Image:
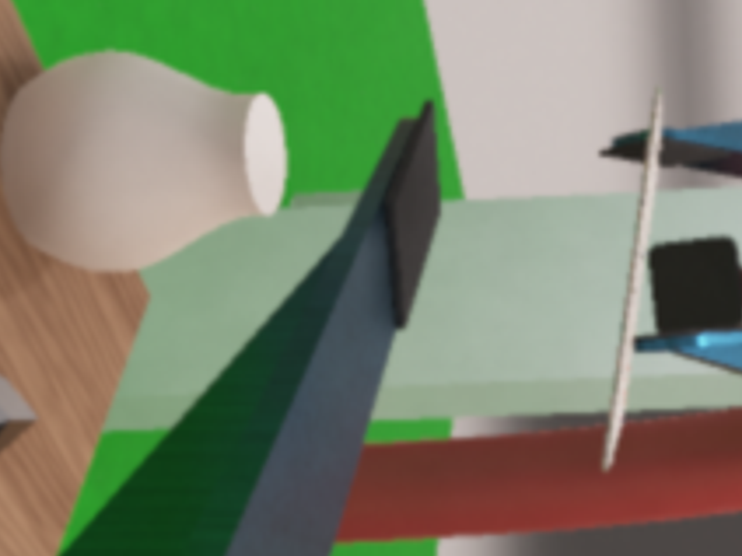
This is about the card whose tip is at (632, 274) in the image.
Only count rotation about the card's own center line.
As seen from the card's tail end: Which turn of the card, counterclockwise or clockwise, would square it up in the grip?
Clockwise
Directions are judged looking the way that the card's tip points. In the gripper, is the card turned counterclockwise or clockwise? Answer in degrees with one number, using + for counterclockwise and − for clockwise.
+14
